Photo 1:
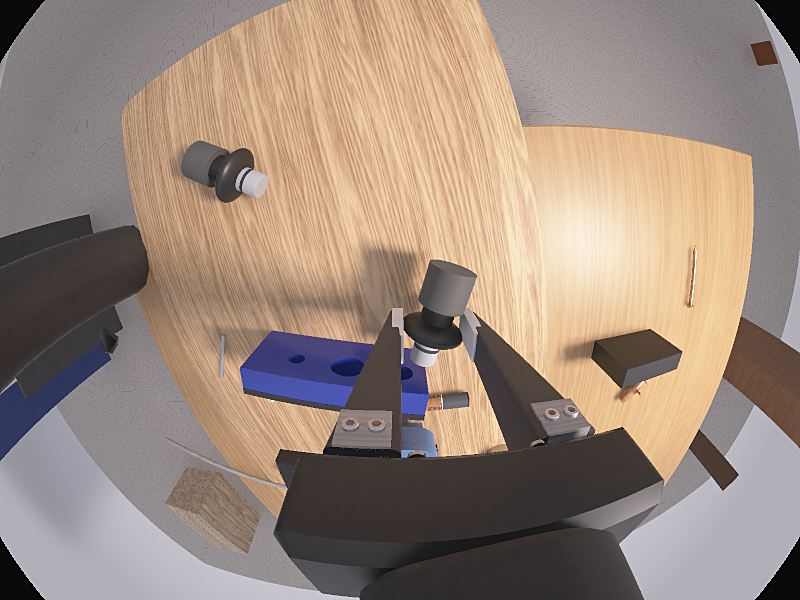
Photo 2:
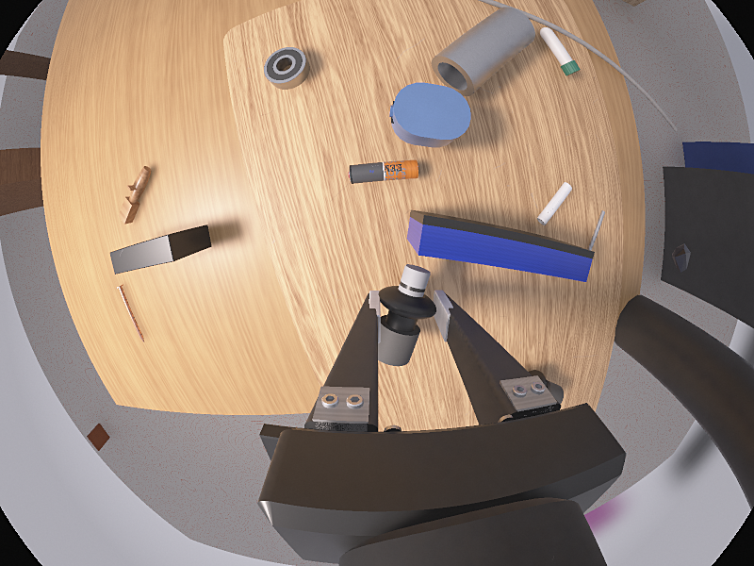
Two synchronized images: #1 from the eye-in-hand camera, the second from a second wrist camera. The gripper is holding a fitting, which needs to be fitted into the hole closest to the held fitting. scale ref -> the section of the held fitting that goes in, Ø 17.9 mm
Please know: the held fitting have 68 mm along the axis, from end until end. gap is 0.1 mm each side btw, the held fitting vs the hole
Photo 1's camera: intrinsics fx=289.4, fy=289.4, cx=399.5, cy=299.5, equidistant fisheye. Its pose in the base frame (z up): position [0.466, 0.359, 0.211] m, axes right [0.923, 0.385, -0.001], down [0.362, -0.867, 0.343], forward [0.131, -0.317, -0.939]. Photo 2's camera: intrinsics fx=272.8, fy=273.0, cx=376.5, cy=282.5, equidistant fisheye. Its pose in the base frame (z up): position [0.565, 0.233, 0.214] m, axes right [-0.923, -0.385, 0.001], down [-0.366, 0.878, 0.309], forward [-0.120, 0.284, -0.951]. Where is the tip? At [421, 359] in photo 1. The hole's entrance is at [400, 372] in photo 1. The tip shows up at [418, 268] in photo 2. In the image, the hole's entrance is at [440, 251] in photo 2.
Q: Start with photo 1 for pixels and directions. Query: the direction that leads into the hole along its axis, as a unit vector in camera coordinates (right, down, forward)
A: [-0.12, 0.93, 0.34]
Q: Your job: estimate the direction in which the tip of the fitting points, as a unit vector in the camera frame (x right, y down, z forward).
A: [-0.26, 0.90, 0.35]
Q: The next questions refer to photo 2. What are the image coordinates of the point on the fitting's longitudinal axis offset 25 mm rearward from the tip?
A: [407, 302]
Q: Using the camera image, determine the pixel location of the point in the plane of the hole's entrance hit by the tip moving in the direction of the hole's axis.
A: [421, 249]
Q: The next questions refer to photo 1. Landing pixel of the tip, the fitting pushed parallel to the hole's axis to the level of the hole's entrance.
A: [419, 375]
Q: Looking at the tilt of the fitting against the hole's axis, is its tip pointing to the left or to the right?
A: left
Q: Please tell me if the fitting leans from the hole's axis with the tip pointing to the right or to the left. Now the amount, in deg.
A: 8° left
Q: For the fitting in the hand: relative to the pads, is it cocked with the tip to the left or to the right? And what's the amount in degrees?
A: 15° left
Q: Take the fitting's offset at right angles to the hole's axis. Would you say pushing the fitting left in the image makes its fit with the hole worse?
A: No
